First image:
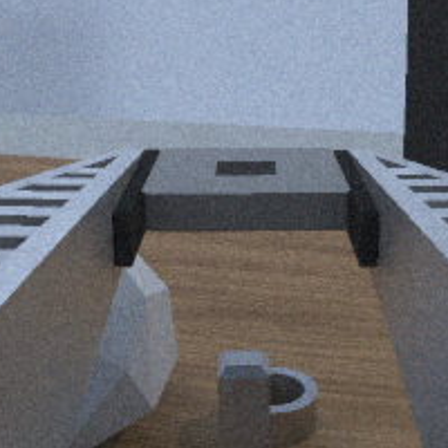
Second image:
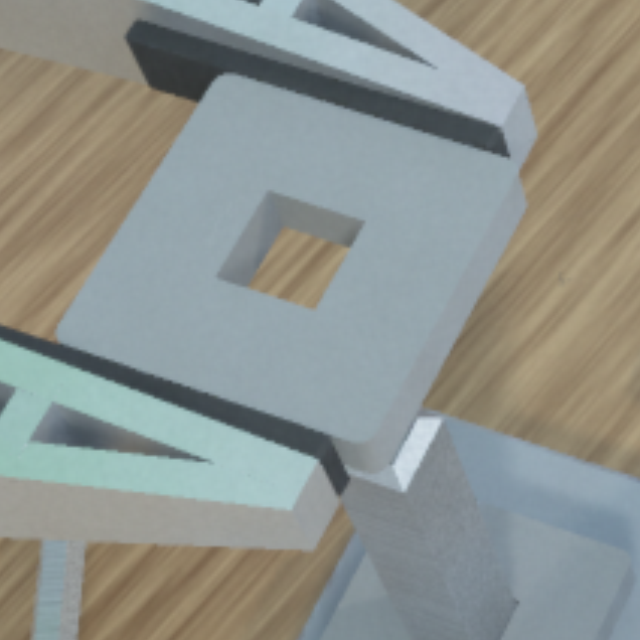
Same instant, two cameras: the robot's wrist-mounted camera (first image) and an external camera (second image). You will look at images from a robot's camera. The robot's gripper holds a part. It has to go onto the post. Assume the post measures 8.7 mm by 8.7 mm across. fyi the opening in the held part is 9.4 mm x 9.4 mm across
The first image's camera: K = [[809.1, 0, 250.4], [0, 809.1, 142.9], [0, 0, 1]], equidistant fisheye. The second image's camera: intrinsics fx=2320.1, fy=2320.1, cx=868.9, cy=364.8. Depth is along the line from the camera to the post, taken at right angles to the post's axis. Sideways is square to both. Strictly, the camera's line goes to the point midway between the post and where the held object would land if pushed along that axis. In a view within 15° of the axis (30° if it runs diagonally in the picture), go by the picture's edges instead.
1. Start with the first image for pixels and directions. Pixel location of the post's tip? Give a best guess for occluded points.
(244, 357)

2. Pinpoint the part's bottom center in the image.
(246, 202)

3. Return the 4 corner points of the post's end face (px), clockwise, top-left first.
(228, 350), (260, 350), (260, 365), (227, 365)

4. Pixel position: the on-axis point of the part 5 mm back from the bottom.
(246, 171)

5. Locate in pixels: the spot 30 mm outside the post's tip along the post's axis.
(243, 187)

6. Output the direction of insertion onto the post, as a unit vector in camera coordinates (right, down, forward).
[0.00, 0.98, 0.21]

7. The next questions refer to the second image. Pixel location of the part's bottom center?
(306, 284)

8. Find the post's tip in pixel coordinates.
(380, 433)

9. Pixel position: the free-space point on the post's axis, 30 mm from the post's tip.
(306, 267)

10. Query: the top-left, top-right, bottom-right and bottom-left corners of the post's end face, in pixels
(367, 401), (418, 418), (393, 465), (341, 448)

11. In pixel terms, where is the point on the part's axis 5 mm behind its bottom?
(292, 253)

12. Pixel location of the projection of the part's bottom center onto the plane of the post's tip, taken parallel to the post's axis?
(374, 435)

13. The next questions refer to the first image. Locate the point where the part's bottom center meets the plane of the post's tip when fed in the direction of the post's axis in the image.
(246, 358)

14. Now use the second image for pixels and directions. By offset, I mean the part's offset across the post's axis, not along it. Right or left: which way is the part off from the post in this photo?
It's off to the left.

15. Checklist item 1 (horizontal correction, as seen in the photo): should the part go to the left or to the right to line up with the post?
Right

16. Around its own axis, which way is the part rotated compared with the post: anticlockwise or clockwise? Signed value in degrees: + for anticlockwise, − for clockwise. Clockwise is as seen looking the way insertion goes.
0

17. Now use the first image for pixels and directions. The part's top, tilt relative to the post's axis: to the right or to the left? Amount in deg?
0 degrees
